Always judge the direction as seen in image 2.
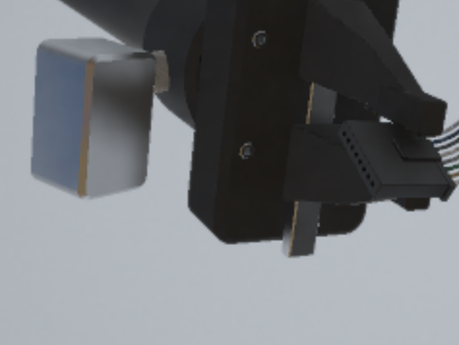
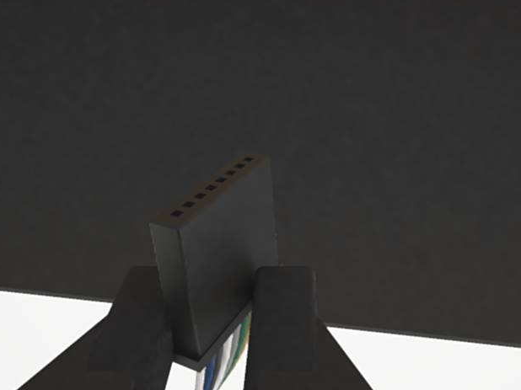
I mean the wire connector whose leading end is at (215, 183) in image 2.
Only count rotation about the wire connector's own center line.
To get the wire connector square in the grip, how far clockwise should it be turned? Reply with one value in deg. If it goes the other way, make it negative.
-27
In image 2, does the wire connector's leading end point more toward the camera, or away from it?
Toward
